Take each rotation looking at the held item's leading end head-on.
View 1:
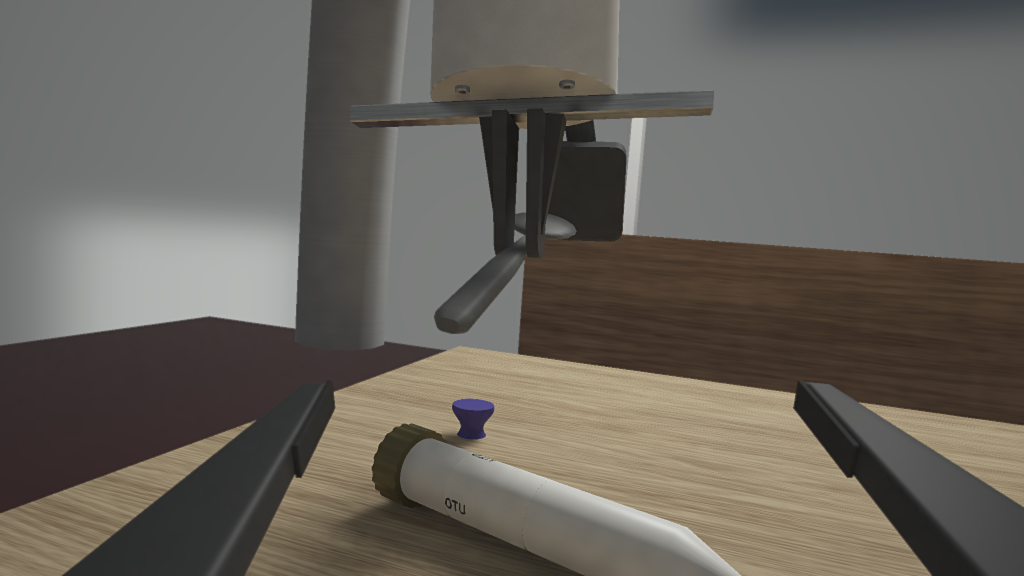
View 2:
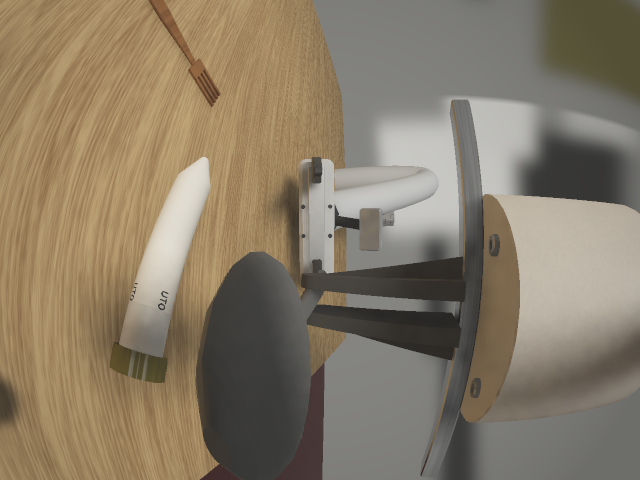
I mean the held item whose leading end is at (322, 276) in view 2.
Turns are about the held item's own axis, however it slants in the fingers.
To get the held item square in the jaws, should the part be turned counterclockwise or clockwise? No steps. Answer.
counterclockwise
